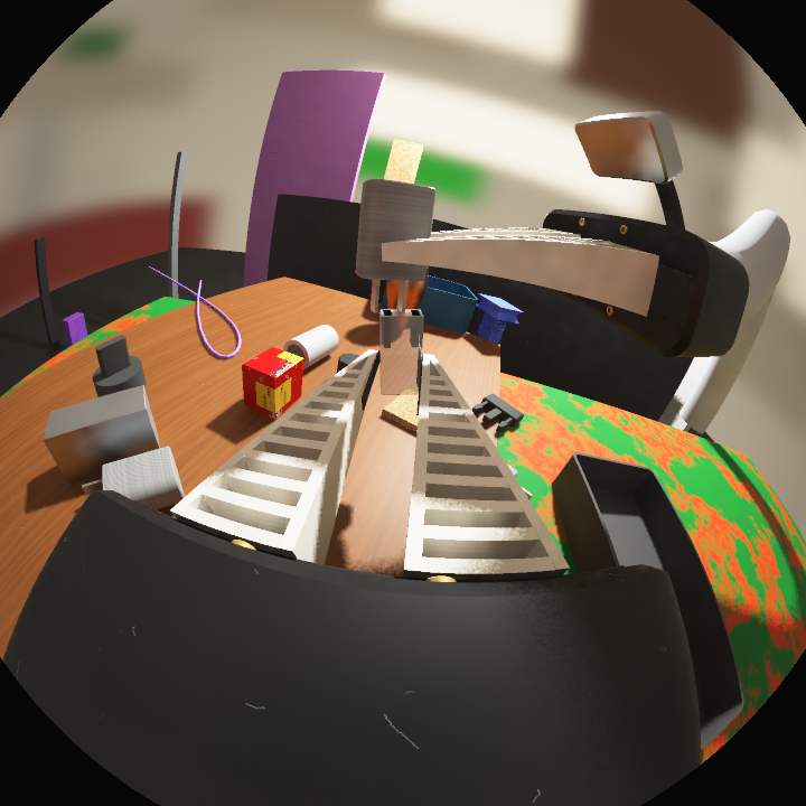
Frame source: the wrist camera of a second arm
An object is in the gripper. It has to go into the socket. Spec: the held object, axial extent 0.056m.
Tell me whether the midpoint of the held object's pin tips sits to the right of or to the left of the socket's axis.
left
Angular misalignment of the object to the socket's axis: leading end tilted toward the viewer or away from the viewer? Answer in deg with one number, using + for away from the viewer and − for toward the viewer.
-2
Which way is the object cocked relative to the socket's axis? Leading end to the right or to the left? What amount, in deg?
4° left
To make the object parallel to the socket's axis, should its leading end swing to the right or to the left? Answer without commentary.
right
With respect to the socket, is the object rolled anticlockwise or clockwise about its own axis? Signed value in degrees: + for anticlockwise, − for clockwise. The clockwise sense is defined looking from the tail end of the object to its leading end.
15
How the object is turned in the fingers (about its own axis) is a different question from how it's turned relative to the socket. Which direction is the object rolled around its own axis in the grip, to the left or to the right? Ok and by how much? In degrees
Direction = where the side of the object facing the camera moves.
15° right
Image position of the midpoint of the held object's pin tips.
[387, 311]
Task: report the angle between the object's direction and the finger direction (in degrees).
83
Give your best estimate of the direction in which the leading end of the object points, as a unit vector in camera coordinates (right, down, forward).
[-0.10, 0.86, 0.50]
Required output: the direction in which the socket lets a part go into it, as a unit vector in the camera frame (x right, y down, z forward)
[-0.03, 0.85, 0.52]
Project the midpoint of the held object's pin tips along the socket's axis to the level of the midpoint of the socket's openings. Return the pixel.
[387, 312]
